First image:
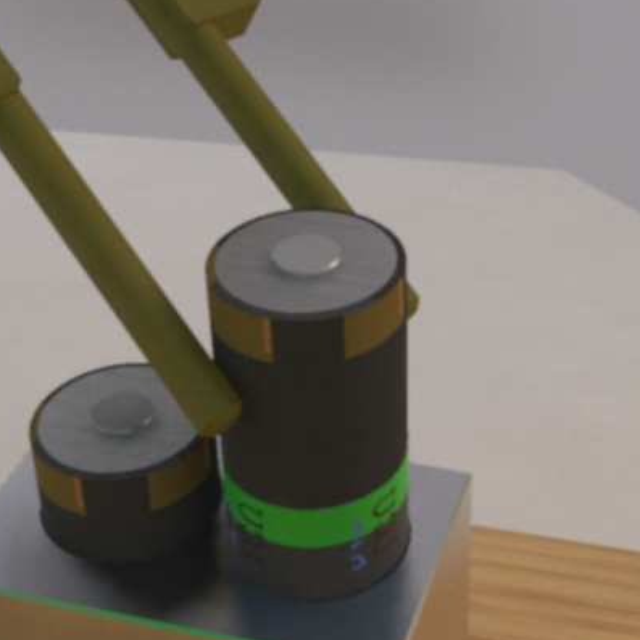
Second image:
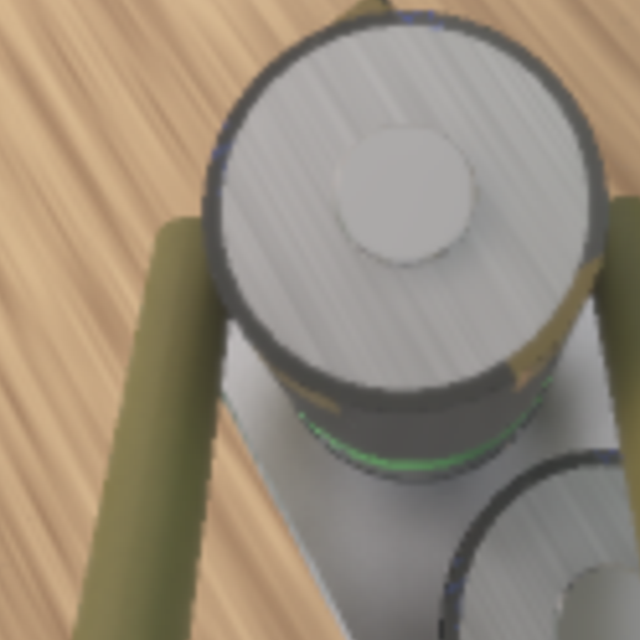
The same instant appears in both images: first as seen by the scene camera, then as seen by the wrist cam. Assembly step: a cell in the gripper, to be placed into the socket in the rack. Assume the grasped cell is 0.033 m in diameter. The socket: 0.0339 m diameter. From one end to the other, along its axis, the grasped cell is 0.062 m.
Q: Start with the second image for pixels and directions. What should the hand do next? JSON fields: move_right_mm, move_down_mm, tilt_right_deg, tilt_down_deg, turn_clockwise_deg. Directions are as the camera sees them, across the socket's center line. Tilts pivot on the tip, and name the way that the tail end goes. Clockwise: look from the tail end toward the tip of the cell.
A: {"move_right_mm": 0.0, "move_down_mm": -0.1, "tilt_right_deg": 0, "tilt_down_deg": 0, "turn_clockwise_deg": 0}
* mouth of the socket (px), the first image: (320, 533)
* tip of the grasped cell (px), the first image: (319, 532)
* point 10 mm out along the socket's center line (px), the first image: (318, 493)
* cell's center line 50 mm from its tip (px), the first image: (309, 313)
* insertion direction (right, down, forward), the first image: [-0.04, 0.86, 0.51]
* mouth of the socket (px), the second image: (417, 331)
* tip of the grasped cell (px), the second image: (417, 332)
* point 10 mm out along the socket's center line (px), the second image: (415, 315)
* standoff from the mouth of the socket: 0.2 mm
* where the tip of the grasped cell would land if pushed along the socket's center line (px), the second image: (417, 332)
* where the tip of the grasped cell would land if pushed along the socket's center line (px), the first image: (319, 533)
